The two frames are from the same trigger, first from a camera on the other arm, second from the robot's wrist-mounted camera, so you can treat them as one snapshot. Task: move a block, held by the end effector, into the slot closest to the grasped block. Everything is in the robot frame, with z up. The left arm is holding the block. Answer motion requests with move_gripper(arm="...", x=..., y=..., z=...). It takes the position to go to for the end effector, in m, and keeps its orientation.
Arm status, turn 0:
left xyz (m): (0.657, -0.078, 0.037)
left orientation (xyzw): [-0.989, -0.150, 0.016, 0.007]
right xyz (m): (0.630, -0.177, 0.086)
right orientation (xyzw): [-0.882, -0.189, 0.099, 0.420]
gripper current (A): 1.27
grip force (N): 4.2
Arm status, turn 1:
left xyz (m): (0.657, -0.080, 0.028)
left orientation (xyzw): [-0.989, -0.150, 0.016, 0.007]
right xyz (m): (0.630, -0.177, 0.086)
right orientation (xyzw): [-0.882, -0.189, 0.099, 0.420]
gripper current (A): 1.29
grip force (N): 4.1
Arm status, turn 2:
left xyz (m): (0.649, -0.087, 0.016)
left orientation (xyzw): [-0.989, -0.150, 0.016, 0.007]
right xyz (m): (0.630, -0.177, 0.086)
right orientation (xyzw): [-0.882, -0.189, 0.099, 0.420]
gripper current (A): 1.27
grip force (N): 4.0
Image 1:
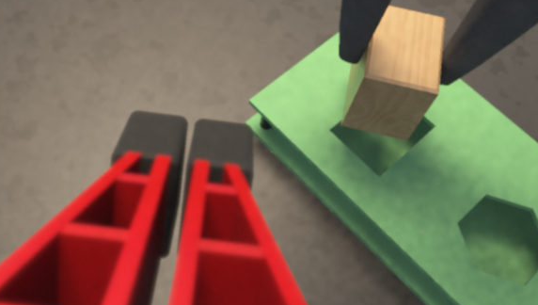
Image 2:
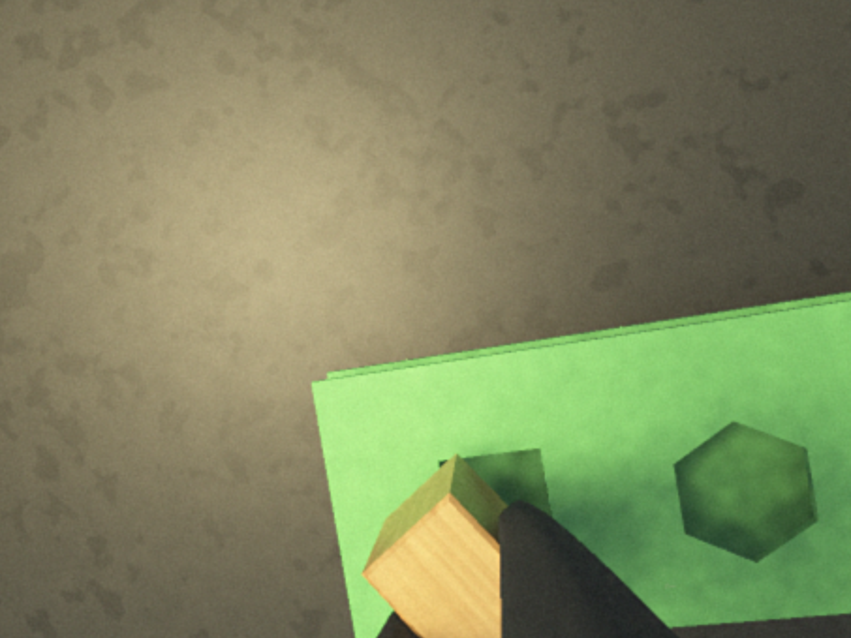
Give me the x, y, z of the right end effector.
(0.630, -0.177, 0.086)
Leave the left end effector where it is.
move_gripper(arm="left", x=0.649, y=-0.087, z=0.016)
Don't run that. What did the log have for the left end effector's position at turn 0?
(0.657, -0.078, 0.037)
